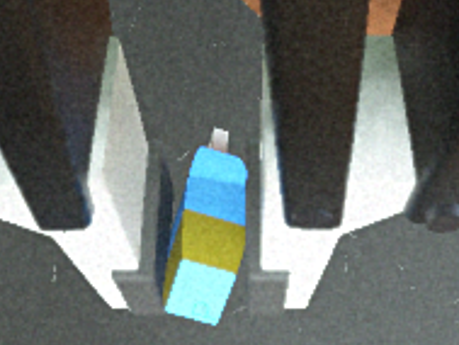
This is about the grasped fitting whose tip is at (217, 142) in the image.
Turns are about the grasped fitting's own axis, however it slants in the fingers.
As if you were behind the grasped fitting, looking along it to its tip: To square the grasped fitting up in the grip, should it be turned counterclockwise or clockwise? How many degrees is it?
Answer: Counterclockwise, 19.0°
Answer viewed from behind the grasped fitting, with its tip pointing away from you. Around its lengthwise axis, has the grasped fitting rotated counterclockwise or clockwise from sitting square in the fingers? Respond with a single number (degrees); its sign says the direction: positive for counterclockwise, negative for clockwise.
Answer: -19.0
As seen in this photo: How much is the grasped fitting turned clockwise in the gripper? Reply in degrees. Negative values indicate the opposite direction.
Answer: 19.0
